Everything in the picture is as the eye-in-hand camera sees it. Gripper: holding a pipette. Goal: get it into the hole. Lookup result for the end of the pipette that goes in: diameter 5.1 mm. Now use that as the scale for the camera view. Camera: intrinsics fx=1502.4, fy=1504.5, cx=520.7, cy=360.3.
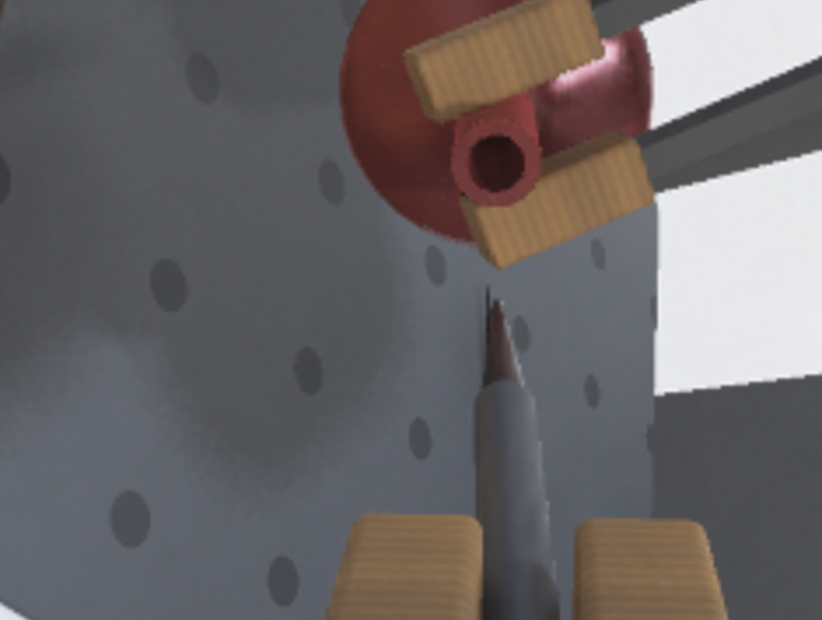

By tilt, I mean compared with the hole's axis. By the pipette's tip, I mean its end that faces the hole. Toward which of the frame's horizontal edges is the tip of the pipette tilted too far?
Toward the top edge
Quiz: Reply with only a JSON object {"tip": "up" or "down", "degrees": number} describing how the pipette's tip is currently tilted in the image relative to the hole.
{"tip": "up", "degrees": 2.9}
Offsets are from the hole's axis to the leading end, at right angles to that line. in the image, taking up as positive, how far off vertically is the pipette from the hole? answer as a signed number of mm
-12 mm
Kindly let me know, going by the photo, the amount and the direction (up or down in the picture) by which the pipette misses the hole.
Down, 12 mm
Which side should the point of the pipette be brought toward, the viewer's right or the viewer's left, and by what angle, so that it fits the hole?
The viewer's right, 1.5°
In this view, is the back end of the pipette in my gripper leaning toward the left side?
No
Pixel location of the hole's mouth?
(496, 163)
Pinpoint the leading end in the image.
(497, 302)
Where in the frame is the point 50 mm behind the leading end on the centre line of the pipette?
(510, 496)
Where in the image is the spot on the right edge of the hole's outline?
(525, 163)
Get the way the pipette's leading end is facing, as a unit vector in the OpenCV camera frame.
[-0.04, -0.38, 0.92]
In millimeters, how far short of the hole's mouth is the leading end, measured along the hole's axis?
Hard to tell when looking along the axis: about 9 to 31 mm. A look from the side would help.
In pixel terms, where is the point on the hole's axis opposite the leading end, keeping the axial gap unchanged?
(495, 207)
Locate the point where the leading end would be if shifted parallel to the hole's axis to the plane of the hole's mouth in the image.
(497, 248)
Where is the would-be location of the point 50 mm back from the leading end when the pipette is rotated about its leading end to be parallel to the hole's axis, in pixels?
(495, 471)
